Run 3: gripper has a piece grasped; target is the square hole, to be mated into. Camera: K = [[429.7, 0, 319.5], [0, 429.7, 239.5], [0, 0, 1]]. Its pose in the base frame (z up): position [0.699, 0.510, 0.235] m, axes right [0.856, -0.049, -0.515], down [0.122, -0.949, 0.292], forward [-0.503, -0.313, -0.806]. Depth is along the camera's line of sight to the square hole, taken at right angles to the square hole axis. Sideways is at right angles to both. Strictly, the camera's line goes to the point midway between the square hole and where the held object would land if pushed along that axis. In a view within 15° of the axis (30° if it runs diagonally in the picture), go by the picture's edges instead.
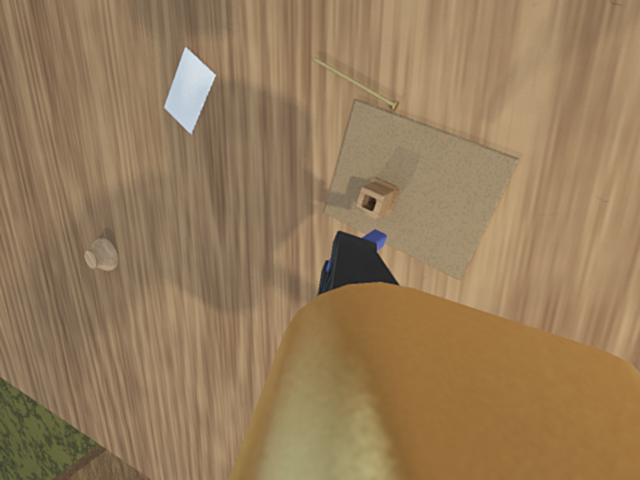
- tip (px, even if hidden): (378, 238)
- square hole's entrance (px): (368, 203)
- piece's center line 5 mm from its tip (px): (374, 241)
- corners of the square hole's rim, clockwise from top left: (364, 193), (377, 199), (372, 212), (360, 206)
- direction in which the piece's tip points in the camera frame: [0.52, -0.29, 0.80]
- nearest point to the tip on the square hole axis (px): (345, 215)
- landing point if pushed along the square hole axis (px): (399, 223)
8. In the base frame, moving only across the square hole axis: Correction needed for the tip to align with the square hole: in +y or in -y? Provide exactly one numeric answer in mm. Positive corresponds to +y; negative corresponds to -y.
10
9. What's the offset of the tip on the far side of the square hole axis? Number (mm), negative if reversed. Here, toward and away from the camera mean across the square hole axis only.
-9
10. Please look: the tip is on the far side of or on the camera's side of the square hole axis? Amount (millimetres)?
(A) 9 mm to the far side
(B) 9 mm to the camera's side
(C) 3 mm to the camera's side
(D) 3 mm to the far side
B
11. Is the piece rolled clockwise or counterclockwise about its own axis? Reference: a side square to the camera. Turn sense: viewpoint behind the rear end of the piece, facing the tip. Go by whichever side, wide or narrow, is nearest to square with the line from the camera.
counterclockwise
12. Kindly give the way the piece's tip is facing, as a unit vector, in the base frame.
[0.01, 0.00, -1.00]
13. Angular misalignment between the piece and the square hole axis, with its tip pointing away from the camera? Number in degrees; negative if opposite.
-1
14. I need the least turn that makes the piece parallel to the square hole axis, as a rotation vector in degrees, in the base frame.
[0, 1, 0]
